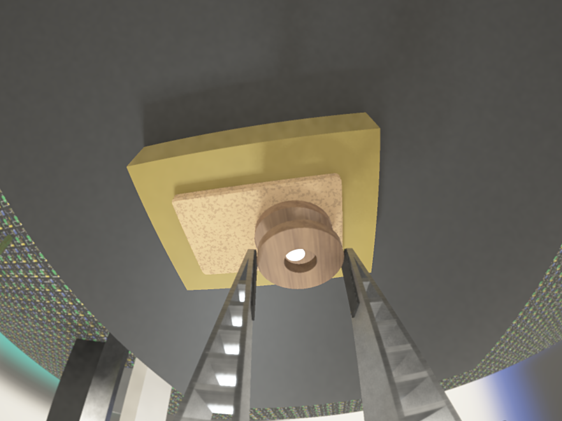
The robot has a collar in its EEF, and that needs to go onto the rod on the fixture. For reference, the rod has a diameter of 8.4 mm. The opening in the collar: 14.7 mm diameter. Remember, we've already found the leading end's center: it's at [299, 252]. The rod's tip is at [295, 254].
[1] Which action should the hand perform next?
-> It's lined up and straight, so push it straight on.
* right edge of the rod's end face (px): [304, 253]
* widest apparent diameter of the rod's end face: 18 px
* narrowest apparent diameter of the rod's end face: 13 px
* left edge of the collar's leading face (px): [257, 255]
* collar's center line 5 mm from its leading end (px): [300, 260]
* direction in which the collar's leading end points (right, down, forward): [0.01, -0.56, 0.83]
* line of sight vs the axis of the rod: 45°
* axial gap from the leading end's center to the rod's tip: 0 mm
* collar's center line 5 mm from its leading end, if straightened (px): [300, 260]
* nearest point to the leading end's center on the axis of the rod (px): [295, 254]
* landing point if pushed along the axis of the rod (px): [299, 252]
